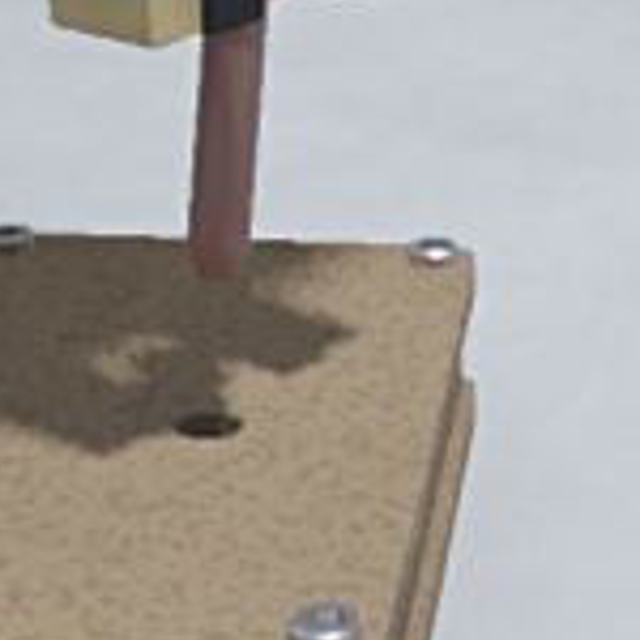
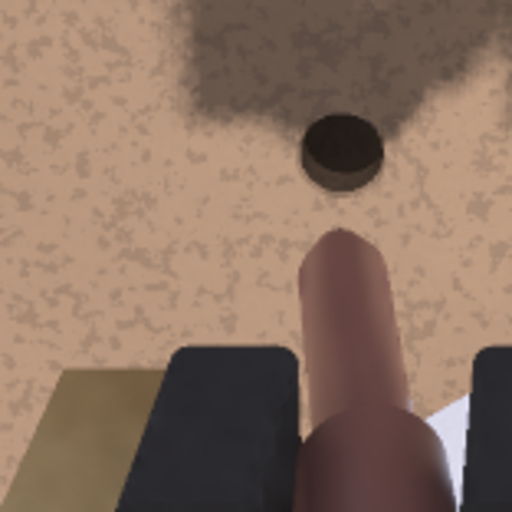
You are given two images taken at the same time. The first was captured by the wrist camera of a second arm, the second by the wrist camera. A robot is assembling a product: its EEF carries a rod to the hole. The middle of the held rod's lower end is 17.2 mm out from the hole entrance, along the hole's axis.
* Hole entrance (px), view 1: (208, 424)
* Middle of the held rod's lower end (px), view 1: (215, 277)
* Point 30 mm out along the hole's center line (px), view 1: (197, 164)
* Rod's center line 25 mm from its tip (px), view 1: (233, 47)
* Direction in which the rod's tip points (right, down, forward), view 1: [-0.10, 0.96, 0.26]
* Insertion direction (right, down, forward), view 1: [-0.01, 0.93, 0.36]
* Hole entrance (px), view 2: (341, 154)
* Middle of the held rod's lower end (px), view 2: (339, 252)
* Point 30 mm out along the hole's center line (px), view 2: (308, 320)
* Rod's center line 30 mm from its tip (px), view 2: (368, 463)
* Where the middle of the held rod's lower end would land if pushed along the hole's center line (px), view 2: (355, 163)
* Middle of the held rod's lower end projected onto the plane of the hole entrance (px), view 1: (222, 422)
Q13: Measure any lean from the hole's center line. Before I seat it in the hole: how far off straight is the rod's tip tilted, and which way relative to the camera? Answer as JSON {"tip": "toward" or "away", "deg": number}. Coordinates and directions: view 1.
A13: {"tip": "toward", "deg": 5}
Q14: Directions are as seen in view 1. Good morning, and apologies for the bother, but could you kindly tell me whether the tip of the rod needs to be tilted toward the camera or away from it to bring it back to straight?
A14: Away
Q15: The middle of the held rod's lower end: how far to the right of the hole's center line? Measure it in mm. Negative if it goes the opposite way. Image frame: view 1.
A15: 1.4
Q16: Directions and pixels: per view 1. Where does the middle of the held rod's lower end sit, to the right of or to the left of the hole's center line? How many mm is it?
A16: Right, 1.4 mm
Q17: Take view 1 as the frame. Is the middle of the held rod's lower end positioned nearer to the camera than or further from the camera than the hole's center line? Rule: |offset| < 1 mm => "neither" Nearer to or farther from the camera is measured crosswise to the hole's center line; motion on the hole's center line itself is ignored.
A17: neither
